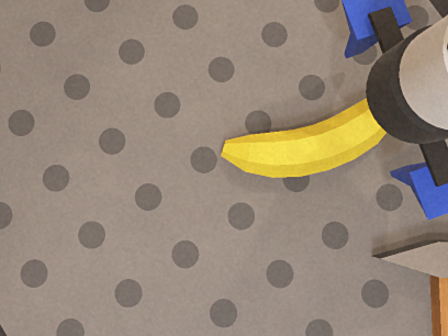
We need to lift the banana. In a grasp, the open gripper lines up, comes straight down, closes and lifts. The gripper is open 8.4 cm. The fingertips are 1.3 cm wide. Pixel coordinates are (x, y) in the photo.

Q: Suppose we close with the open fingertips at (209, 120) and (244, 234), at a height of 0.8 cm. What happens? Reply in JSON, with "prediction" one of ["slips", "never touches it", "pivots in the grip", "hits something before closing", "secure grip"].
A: {"prediction": "slips"}
